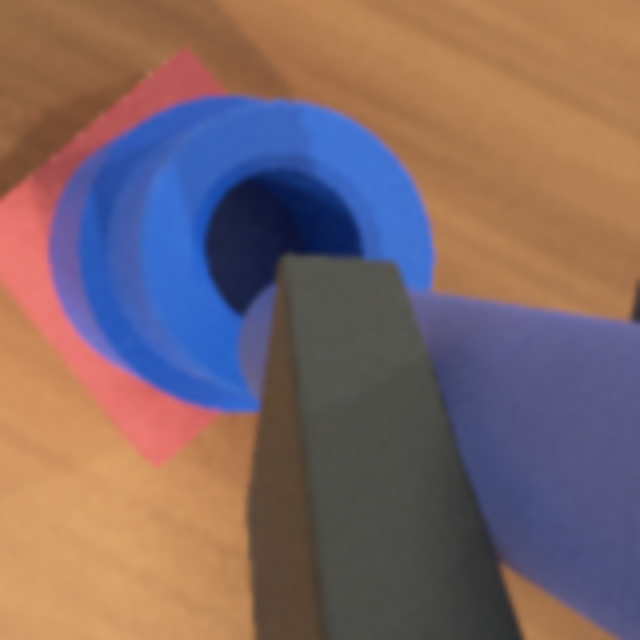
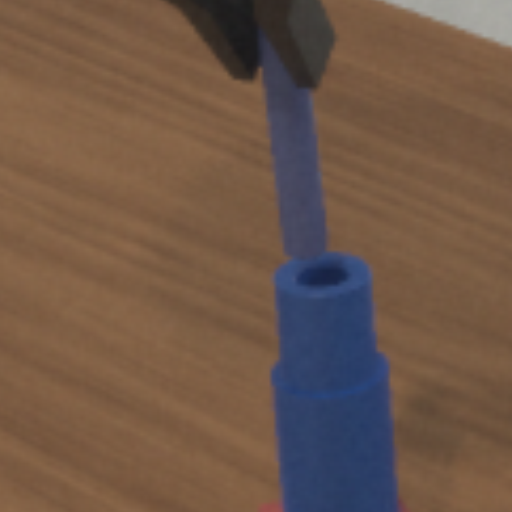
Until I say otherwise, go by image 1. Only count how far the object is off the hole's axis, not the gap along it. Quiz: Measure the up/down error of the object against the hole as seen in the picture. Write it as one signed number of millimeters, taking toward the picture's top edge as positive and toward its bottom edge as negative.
-6 mm

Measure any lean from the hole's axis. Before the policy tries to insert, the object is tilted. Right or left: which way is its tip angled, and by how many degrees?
Right, 2 degrees

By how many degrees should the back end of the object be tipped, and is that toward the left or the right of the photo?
2°, toward the right.
